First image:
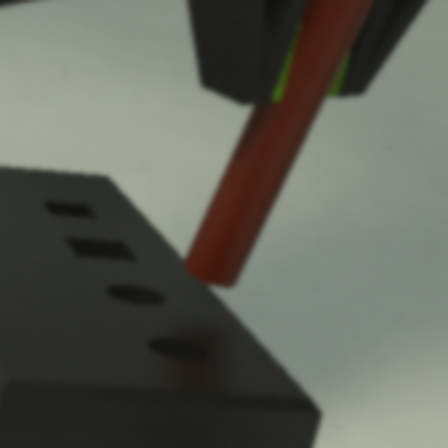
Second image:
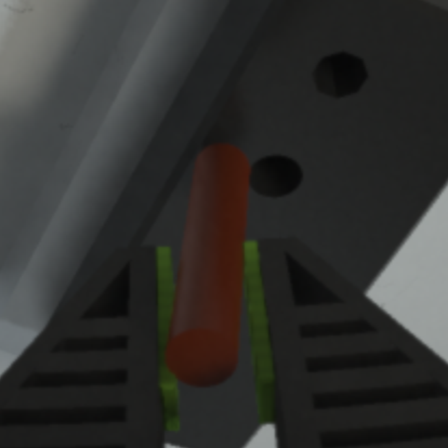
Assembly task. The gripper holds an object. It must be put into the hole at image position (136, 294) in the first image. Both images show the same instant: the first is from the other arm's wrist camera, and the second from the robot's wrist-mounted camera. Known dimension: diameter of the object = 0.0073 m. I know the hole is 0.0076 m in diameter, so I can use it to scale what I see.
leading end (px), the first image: (210, 272)
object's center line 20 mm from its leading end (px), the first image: (281, 119)
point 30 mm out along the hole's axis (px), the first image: (185, 38)
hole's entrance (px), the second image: (275, 176)
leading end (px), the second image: (222, 168)
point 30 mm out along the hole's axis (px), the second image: (289, 334)
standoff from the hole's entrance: 3.8 mm
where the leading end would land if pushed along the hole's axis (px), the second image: (221, 150)
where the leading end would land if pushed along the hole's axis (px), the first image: (203, 302)
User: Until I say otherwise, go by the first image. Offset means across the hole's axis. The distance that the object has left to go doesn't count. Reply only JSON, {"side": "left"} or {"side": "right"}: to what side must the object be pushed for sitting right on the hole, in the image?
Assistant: {"side": "left"}
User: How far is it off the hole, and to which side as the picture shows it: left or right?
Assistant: 8.5 mm to the right
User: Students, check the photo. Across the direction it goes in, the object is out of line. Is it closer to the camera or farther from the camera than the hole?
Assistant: Farther
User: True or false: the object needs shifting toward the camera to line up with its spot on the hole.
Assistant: True
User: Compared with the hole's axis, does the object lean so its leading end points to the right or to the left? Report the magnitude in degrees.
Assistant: 12.2 degrees left
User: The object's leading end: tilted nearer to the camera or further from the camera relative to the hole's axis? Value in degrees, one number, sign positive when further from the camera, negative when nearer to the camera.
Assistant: +6.5
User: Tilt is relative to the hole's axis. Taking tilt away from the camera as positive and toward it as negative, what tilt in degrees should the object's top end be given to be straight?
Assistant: +6.5°
